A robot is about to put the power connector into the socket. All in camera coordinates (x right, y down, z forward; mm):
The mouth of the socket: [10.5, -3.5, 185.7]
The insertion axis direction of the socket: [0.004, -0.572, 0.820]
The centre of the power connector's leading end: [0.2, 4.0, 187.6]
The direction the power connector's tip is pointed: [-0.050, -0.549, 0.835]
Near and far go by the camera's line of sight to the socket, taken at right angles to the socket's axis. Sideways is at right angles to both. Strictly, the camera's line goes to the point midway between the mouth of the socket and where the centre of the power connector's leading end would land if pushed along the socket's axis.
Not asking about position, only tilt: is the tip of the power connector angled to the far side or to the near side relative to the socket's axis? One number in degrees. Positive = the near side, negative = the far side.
-1
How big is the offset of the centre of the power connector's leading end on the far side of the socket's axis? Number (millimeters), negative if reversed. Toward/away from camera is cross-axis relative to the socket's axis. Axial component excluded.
6.9
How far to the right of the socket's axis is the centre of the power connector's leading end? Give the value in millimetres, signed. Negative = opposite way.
-10.6
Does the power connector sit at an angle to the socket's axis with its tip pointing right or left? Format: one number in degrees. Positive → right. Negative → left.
-3
